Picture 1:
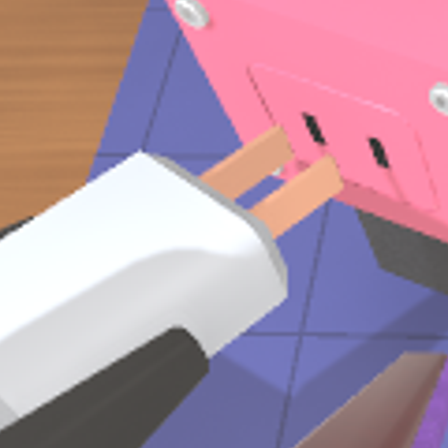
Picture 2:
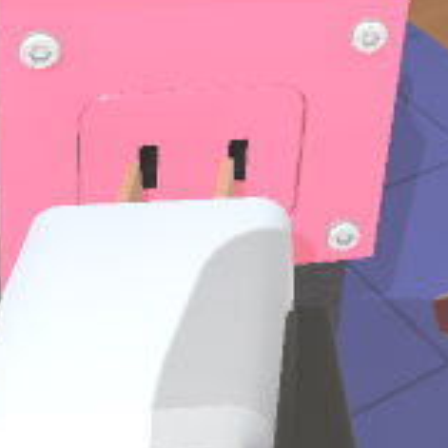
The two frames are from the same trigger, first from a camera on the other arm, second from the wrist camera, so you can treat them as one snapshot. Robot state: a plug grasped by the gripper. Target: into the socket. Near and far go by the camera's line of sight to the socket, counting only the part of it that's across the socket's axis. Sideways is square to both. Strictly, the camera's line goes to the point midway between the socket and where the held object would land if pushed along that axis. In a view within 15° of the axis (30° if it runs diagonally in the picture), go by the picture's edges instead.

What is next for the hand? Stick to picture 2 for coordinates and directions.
Tilt the plug's tail end 12° right and 11° to the far side, pivoting on its tip. Twist it 7° clockwise, as seen from its tail end. Move the plug 2 mm right and 3 mm to the far side. Then guide it straight in.
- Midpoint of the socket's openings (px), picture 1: [346, 141]
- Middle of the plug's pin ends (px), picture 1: [312, 154]
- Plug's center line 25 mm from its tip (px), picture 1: [186, 243]
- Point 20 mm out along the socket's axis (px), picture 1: [280, 232]
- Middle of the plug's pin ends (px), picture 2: [183, 178]
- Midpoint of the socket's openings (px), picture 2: [192, 164]
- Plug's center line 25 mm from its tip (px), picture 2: [159, 282]
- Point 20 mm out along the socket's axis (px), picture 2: [214, 255]
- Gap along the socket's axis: 6 mm
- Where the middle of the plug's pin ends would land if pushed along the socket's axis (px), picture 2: [177, 153]
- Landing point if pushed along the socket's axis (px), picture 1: [331, 128]
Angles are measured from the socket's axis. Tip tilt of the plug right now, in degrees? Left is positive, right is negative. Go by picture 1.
-16°
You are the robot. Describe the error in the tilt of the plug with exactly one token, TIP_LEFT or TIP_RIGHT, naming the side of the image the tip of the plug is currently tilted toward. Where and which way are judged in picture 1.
TIP_RIGHT
